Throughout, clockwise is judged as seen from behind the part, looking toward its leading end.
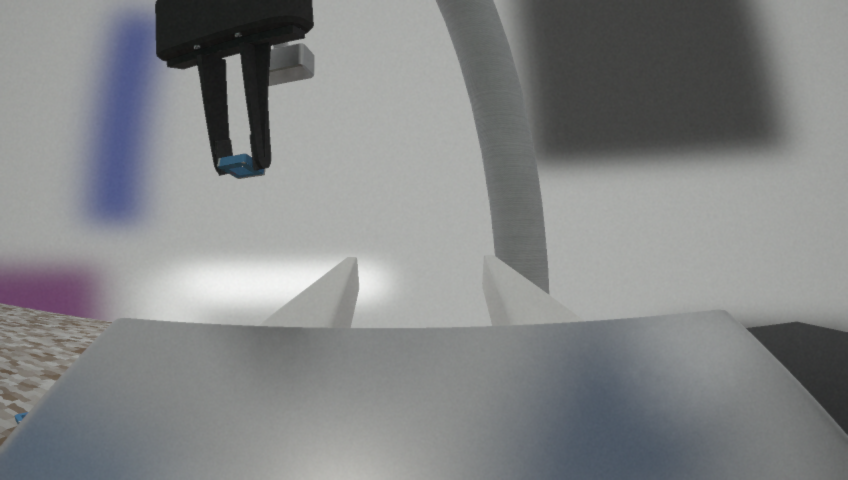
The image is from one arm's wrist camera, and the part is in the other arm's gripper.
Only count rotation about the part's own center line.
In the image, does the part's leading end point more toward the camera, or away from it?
toward
